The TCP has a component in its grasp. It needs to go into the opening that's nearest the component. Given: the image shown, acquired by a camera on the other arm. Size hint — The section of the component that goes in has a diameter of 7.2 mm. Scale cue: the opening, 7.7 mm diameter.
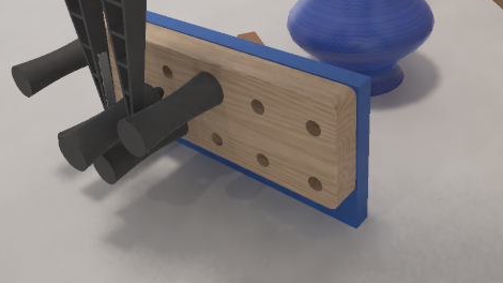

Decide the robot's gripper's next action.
Tilt the component's rear end 4° up in the image and 2° away from the camera, pivoting on its tip. Shift the component 6.4 mm up in the image. Then slide it straight in.
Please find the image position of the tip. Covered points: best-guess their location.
[161, 90]
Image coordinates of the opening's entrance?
[167, 72]
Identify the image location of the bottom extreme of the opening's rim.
[171, 78]
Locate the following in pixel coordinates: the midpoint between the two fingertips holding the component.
[124, 124]
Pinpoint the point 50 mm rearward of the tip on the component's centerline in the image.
[83, 146]
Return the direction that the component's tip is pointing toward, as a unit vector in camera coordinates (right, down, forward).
[0.59, -0.49, 0.64]
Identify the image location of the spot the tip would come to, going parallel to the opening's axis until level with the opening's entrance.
[174, 82]
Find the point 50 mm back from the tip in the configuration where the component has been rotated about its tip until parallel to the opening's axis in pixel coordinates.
[77, 140]
